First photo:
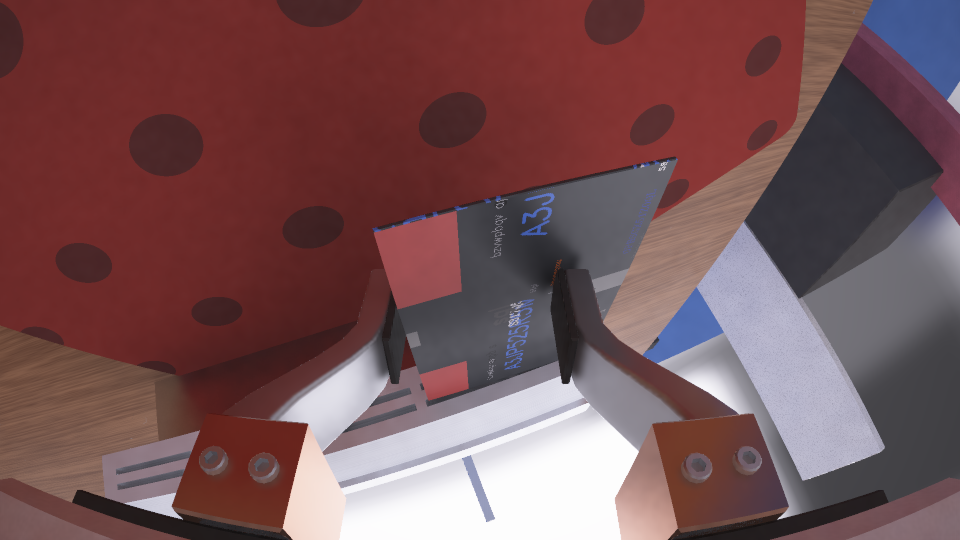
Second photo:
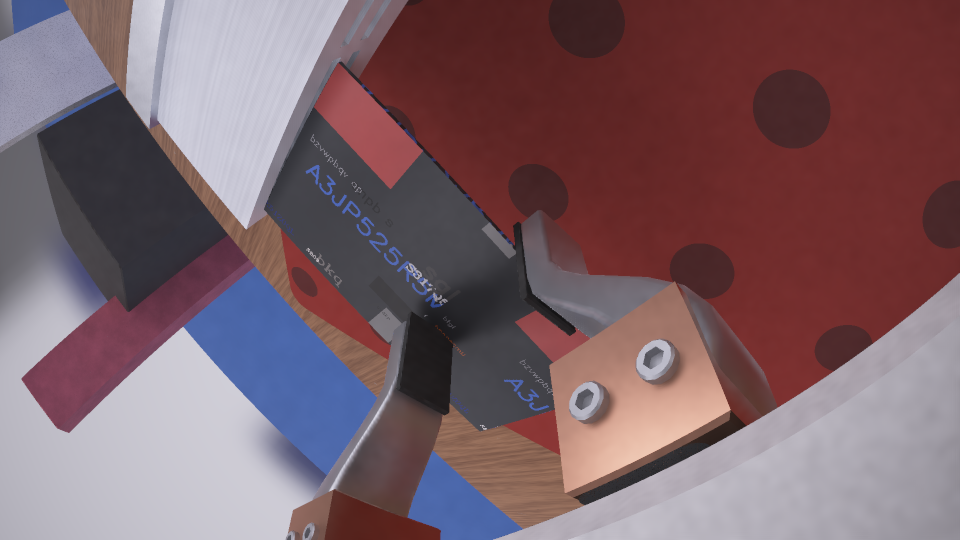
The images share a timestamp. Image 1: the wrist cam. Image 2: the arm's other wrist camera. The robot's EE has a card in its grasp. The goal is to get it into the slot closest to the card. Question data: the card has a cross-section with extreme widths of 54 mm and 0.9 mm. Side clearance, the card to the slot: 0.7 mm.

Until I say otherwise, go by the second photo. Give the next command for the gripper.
Turn the card 2° counterclockwise, as seen from its back end. Then push it straight in.
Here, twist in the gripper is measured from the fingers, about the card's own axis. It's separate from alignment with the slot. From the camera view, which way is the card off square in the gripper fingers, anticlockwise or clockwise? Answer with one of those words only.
anticlockwise
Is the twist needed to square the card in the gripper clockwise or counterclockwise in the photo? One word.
clockwise
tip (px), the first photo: [510, 374]
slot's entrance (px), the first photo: [509, 374]
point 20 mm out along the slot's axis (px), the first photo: [514, 350]
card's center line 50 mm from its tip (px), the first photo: [523, 297]
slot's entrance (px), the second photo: [293, 145]
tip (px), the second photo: [293, 146]
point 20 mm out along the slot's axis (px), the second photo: [350, 208]
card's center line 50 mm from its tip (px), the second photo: [442, 306]
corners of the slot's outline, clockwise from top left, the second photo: [332, 60], [341, 57], [270, 204], [263, 208]
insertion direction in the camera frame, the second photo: [-0.68, -0.72, -0.14]
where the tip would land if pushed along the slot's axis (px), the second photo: [293, 146]
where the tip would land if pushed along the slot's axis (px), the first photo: [510, 374]
